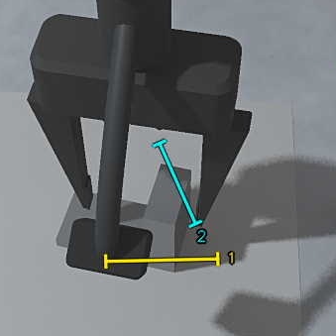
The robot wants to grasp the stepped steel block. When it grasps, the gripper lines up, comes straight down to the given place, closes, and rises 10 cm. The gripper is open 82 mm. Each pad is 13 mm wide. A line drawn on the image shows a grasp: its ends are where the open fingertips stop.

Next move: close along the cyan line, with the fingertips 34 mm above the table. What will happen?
It slips out as the fingers close.
